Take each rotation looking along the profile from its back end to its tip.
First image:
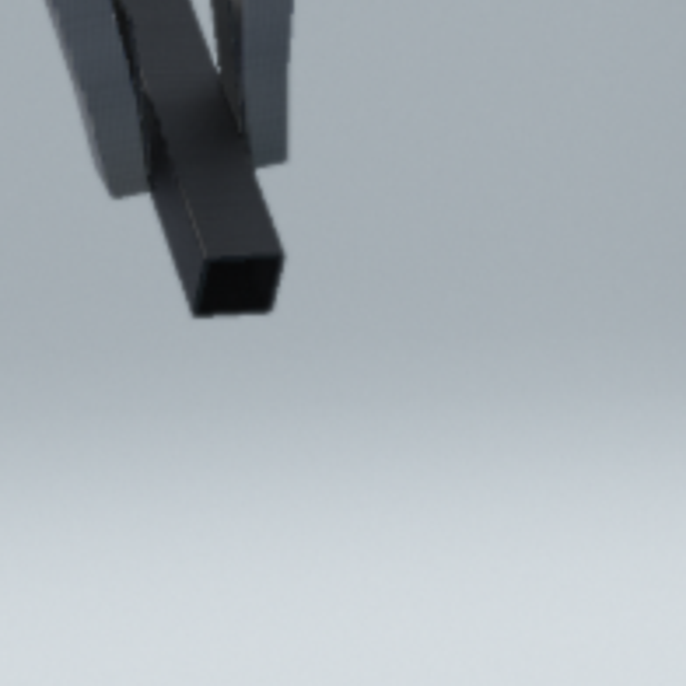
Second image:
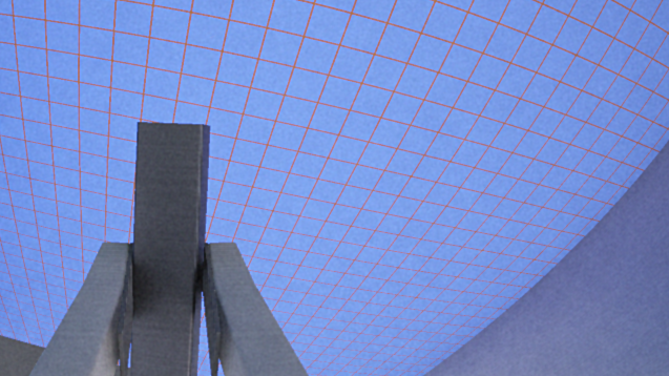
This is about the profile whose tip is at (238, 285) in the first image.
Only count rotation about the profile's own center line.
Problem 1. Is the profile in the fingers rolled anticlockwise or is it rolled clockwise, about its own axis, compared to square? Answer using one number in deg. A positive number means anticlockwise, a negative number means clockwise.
11
